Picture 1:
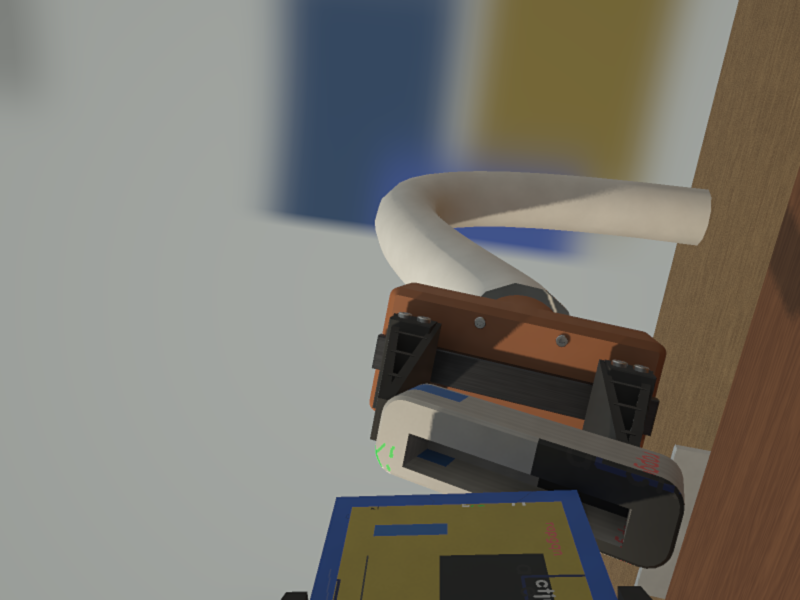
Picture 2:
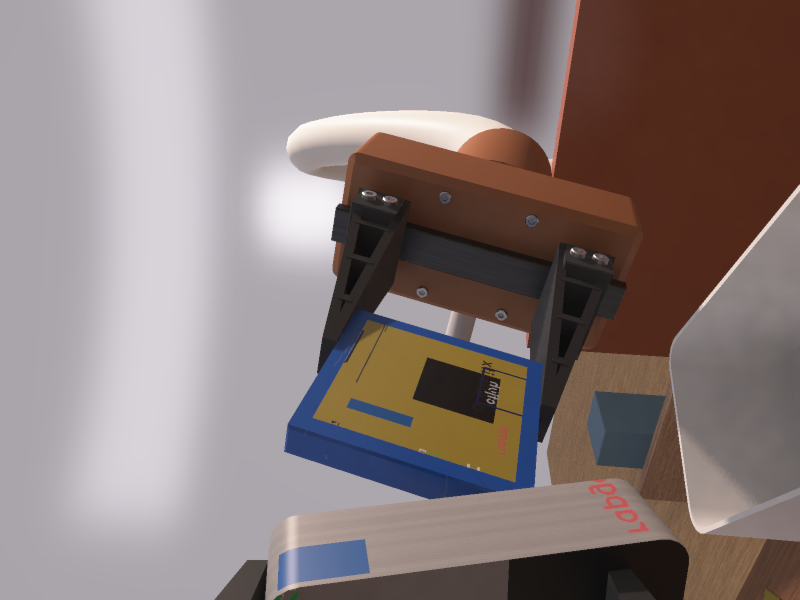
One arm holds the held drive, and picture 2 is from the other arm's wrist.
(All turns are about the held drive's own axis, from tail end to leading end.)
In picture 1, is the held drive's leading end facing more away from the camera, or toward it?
Away
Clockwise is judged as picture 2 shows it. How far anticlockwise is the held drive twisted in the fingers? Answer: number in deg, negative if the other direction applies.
0
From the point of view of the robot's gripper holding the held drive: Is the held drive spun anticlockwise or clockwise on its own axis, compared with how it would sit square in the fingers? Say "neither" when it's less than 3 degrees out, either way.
neither
